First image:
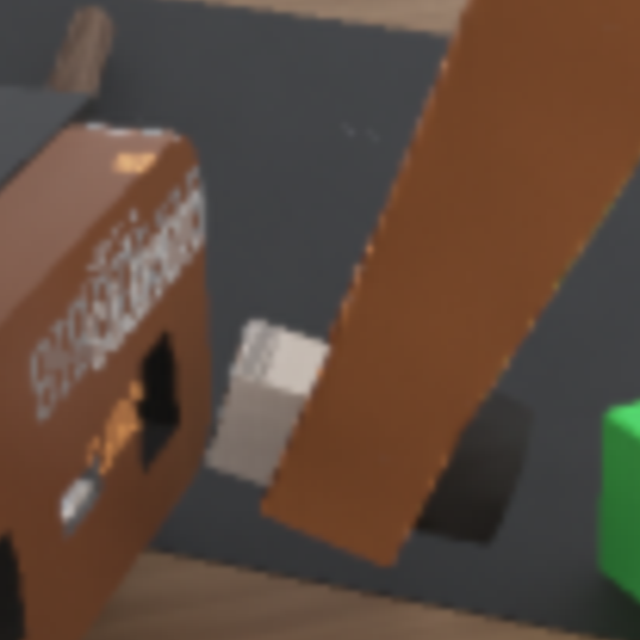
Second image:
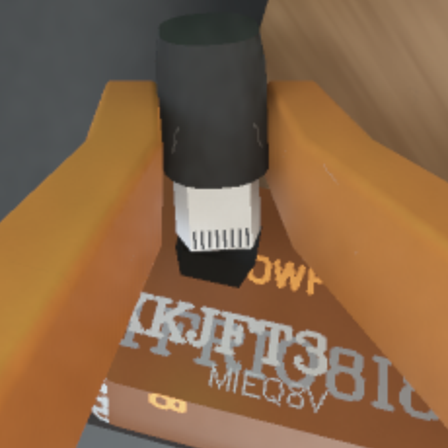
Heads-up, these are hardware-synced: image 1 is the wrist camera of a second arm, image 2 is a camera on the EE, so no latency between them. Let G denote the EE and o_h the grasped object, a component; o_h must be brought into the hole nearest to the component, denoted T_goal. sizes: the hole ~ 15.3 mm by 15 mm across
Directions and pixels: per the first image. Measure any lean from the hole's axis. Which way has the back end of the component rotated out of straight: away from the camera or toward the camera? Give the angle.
Away from the camera, 16°
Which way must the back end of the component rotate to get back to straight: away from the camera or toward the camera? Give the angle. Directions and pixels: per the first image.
Toward the camera, 16°
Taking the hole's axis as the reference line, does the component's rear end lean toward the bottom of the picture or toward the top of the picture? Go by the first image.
Down
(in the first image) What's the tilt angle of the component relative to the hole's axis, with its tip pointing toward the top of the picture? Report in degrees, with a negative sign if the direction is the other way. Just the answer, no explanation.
12
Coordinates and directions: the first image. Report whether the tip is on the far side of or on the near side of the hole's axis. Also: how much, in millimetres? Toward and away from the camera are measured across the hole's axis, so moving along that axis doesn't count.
Near side, 1.3 mm
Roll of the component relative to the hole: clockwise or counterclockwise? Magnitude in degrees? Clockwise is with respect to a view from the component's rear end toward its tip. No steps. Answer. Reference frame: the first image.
Counterclockwise, 15°
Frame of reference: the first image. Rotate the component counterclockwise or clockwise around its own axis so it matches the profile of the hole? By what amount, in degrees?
Clockwise, 15°
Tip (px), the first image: (228, 387)
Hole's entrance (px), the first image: (157, 398)
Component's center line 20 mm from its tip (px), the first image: (380, 435)
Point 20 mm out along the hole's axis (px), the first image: (310, 415)
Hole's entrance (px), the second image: (216, 248)
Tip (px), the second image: (217, 227)
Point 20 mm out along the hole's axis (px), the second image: (223, 175)
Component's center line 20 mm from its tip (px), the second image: (212, 124)
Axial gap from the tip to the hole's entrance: 9.5 mm
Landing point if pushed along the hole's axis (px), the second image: (214, 260)
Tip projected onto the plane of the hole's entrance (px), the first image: (156, 379)
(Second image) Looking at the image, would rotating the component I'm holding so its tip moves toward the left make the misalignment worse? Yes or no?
No
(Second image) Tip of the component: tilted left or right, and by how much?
Right by 7°
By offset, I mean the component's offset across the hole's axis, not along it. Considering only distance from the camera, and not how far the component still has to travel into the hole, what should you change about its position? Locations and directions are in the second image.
Move it farther from the camera
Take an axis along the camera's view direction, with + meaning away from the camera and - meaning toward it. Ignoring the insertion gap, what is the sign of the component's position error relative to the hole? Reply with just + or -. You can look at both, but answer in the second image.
-
